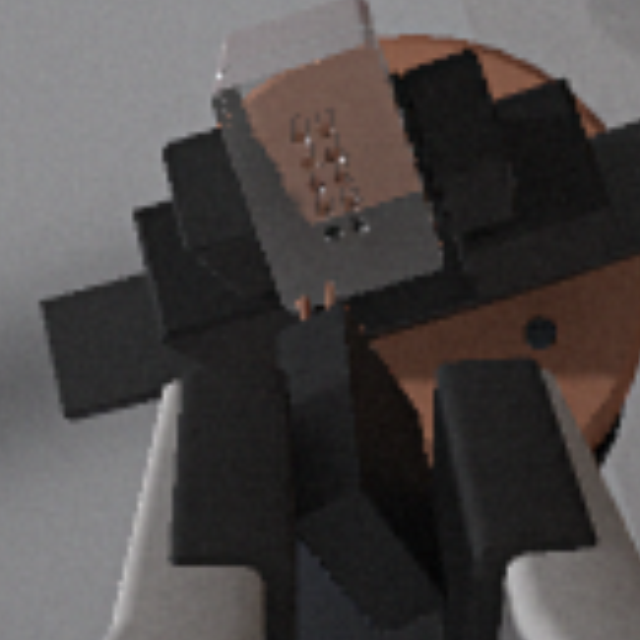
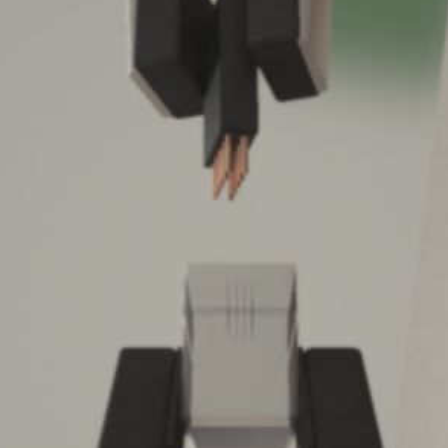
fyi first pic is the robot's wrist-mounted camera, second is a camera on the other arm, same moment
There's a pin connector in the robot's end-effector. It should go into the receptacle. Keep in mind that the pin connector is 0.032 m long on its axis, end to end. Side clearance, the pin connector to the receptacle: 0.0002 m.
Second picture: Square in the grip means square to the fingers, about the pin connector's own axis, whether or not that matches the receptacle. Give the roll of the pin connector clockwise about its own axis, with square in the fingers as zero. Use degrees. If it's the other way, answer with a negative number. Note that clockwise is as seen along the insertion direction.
-31
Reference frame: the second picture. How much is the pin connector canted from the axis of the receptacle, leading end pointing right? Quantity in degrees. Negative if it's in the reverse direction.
0
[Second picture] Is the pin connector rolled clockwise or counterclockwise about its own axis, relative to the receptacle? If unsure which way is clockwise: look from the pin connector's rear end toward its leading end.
counterclockwise
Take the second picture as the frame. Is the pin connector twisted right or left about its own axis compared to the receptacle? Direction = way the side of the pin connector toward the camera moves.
right
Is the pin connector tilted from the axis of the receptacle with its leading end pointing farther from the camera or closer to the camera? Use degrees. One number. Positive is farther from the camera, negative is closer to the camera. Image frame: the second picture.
6
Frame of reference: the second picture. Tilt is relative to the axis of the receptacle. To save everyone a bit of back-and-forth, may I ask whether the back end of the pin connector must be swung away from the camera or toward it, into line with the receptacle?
Away
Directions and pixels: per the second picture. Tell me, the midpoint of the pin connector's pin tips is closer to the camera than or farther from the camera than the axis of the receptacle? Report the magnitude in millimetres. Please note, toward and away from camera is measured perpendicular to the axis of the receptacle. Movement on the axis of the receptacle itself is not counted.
closer, 9.3 mm
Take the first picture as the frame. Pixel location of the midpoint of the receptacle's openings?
(329, 183)
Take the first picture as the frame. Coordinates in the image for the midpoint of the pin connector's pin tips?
(346, 335)
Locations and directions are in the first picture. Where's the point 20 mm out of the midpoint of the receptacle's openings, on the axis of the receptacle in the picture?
(334, 264)
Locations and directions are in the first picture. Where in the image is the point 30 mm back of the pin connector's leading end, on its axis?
(369, 551)
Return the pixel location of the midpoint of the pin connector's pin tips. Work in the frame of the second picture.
(229, 186)
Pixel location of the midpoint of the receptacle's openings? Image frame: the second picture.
(240, 294)
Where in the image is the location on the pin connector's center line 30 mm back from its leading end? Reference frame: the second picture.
(229, 21)
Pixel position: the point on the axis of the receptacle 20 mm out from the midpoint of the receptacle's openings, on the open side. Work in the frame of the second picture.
(240, 186)
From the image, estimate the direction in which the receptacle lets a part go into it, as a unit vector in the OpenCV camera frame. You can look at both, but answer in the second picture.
[-0.01, 0.93, -0.36]
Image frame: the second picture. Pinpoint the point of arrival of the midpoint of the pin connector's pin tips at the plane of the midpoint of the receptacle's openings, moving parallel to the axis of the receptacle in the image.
(229, 270)
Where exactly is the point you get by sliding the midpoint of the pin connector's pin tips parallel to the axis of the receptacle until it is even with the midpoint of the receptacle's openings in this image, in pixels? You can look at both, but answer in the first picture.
(341, 272)
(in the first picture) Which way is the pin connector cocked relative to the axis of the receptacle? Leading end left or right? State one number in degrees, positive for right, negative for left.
-1
